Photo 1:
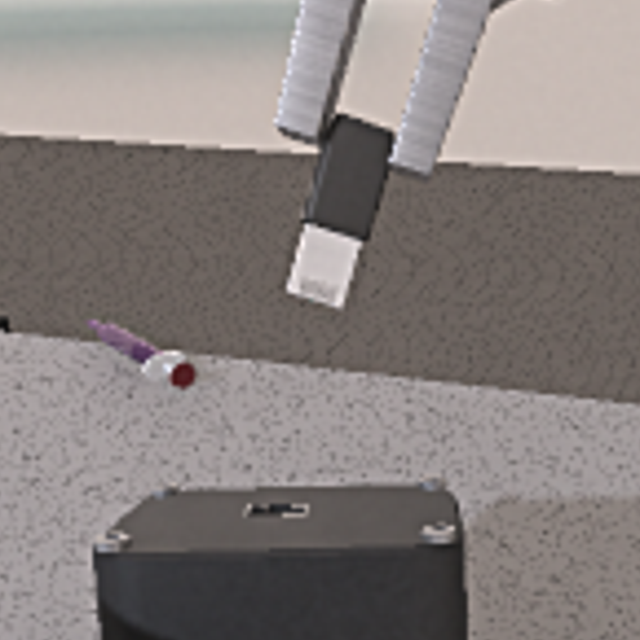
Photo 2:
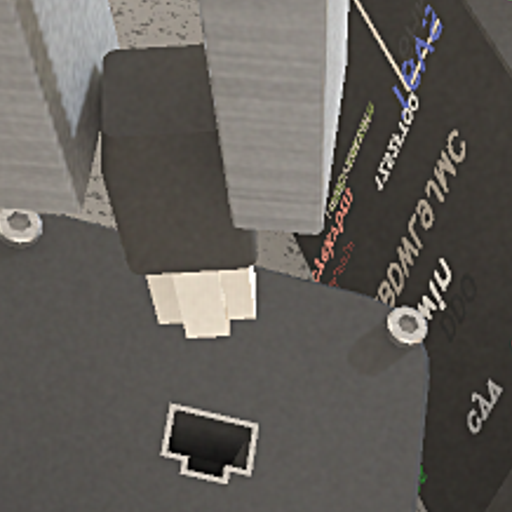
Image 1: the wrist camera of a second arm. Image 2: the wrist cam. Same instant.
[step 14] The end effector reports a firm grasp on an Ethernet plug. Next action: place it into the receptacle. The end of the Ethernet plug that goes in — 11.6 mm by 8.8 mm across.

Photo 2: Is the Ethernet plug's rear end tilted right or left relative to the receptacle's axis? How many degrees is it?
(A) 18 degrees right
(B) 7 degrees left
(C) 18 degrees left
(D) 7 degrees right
C
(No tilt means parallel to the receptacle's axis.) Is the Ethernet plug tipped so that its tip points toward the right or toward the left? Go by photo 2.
Its tip points toward the right.
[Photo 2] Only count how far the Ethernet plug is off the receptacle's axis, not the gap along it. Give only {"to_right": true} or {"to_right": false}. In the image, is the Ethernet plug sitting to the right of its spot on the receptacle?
{"to_right": false}
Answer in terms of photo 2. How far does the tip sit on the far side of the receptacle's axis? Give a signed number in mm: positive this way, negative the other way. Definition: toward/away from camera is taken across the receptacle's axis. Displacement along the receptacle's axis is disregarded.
-6.3
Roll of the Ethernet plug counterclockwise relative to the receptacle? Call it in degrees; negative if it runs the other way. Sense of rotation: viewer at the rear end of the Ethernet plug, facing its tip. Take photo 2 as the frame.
+10
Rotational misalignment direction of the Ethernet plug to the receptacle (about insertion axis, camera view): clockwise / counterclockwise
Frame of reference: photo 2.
counterclockwise
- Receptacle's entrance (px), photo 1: (276, 510)
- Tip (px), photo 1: (313, 299)
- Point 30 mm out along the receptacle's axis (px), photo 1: (269, 374)
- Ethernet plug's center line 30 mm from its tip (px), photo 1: (353, 162)
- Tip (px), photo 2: (207, 298)
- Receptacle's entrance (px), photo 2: (210, 439)
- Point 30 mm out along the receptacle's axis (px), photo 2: (258, 348)
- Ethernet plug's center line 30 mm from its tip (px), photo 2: (175, 142)
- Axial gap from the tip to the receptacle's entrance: 45.6 mm
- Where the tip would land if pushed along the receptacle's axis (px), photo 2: (142, 449)
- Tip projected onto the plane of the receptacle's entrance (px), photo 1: (322, 505)
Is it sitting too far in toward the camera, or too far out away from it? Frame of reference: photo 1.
Too far out away from it
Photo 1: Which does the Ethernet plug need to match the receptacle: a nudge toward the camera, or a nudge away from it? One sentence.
It needs a nudge toward the camera.
